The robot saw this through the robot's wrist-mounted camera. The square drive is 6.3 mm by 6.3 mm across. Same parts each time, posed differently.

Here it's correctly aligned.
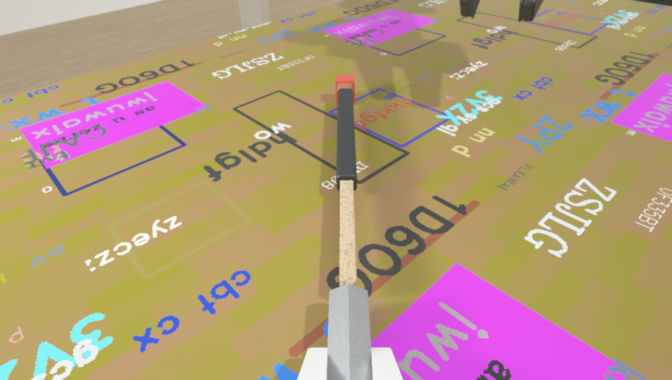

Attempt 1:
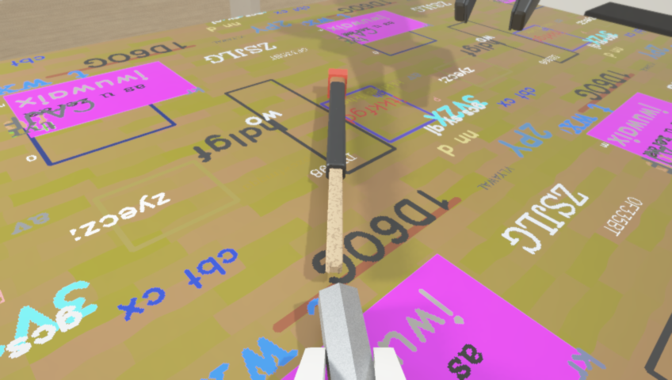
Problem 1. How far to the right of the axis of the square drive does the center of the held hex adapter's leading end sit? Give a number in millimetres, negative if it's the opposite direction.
1.4
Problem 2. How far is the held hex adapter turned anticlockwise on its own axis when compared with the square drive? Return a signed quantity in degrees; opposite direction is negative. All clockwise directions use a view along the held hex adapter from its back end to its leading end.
-1
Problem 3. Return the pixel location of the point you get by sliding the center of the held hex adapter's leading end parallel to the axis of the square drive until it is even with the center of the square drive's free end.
[337, 269]

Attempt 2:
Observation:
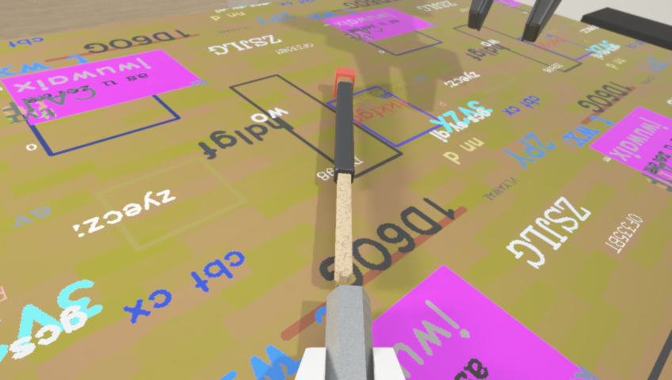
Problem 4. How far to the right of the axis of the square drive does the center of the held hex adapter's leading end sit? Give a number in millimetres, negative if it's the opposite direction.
1.9
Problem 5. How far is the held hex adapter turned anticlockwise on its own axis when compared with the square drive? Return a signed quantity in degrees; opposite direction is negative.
31
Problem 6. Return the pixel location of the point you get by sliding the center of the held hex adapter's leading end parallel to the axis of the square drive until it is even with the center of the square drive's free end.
[348, 276]

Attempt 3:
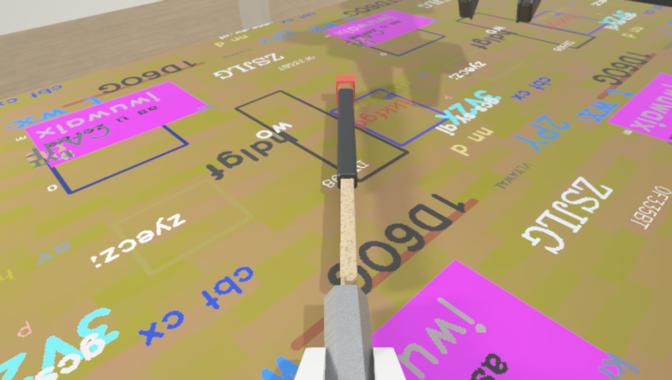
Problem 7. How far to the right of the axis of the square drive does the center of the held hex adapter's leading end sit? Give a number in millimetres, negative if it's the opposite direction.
-1.3
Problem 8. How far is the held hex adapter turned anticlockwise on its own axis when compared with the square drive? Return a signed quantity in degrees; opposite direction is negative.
-31
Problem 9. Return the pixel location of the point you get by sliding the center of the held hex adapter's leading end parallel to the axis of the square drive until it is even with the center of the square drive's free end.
[345, 280]

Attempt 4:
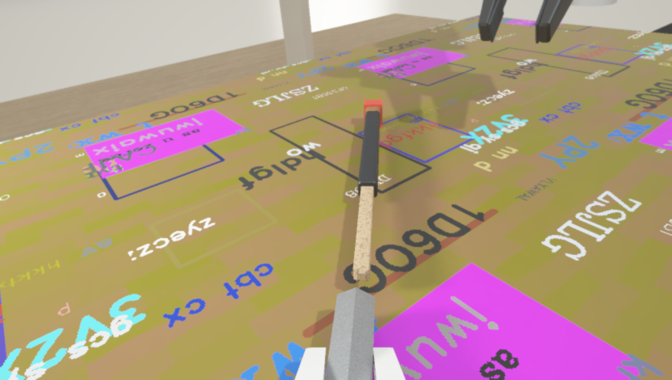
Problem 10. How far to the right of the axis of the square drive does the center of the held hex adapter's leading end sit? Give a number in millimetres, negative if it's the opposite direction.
-1.2
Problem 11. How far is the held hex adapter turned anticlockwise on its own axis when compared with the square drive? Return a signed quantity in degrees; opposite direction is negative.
-3
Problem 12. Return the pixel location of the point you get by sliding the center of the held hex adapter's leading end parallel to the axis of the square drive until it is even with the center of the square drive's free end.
[358, 278]

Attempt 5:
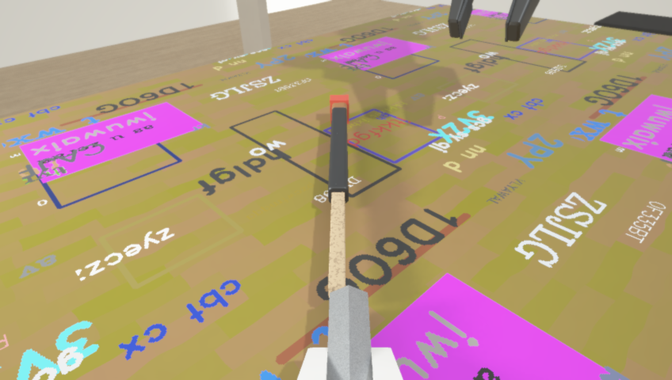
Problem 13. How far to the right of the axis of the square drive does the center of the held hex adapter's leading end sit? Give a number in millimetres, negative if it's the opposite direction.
4.3
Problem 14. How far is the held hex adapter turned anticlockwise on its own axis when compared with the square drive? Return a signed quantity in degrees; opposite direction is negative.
0
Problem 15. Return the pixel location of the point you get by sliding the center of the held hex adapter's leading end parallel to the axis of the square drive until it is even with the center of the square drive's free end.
[348, 295]

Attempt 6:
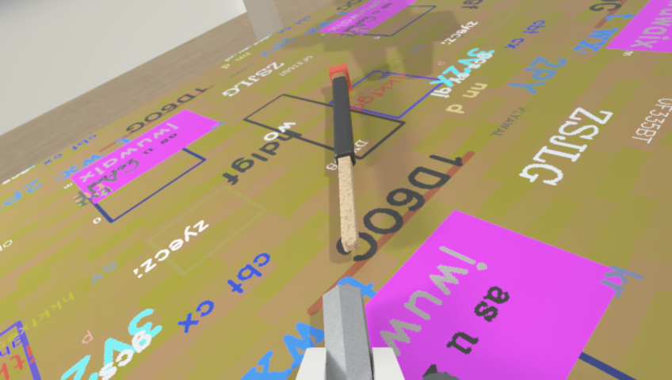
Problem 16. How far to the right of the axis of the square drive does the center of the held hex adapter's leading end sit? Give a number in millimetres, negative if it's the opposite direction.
-3.9
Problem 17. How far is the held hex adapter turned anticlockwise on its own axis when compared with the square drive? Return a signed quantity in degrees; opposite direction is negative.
-2
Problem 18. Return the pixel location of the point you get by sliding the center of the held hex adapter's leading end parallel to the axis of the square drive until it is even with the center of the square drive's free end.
[341, 249]

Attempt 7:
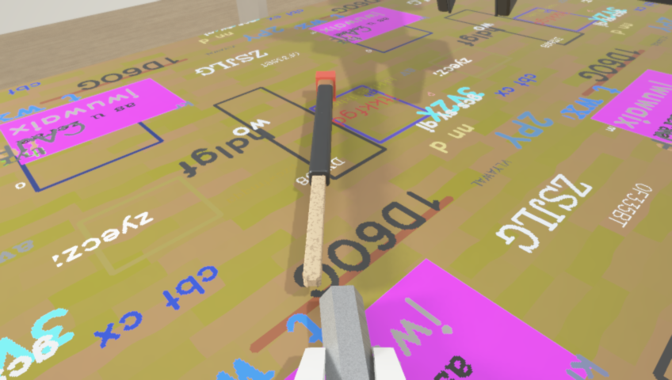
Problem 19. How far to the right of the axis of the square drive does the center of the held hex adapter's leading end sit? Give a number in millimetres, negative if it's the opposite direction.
10.6
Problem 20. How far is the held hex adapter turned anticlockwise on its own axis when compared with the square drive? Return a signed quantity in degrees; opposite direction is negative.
24
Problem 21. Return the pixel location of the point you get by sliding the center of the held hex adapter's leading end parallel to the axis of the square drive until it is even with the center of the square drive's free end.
[340, 288]
